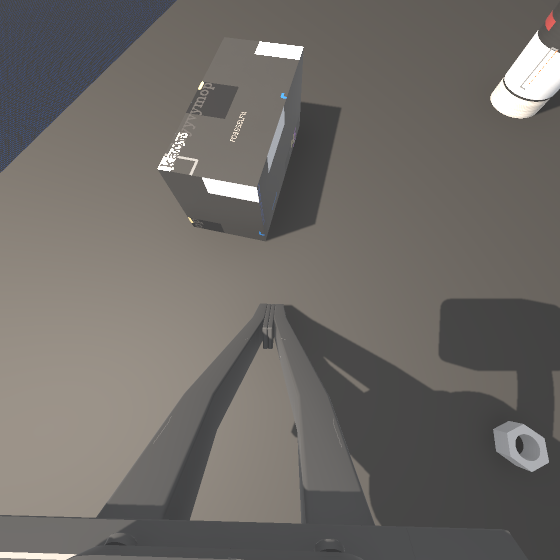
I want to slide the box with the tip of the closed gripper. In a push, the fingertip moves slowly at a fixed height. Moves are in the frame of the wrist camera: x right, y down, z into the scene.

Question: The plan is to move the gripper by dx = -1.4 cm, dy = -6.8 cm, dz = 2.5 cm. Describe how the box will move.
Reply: It slides along with almost no turn.

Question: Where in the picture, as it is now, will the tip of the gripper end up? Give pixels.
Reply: [253, 218]
